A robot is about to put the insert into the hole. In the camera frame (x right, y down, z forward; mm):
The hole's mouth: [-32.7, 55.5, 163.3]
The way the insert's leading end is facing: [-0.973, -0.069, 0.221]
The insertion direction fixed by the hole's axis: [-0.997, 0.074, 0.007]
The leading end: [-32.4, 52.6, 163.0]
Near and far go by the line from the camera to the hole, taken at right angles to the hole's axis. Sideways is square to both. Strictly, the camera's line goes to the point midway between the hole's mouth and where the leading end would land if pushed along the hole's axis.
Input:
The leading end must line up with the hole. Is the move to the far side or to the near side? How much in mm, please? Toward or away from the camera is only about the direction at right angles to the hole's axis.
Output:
Far side, 1 mm
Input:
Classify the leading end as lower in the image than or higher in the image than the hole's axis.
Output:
Higher
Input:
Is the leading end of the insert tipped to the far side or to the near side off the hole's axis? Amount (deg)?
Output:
Far side, 9.5°
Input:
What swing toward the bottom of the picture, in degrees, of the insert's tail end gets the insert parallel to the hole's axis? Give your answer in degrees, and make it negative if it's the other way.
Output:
-11.5
